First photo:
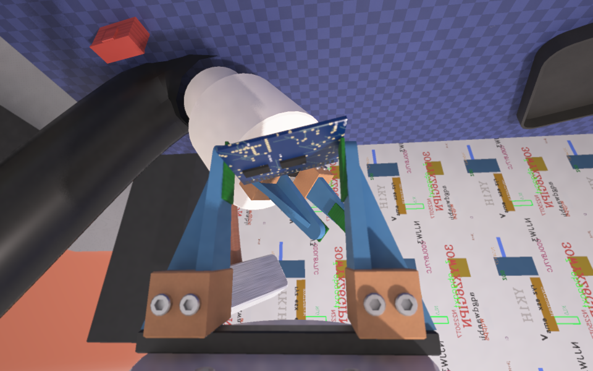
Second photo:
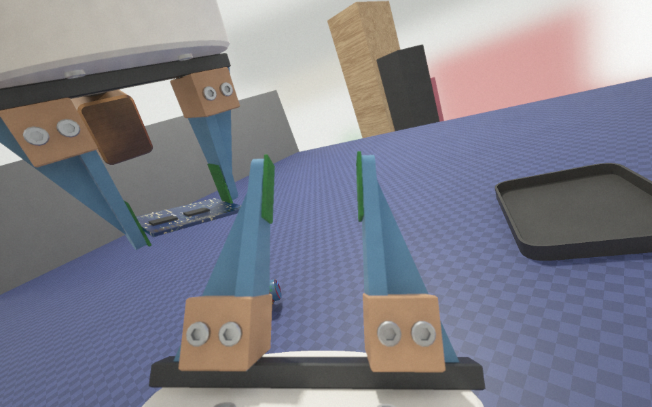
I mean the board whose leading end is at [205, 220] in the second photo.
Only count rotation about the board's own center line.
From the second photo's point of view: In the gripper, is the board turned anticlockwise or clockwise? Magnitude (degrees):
13° clockwise

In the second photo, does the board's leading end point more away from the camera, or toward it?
Toward
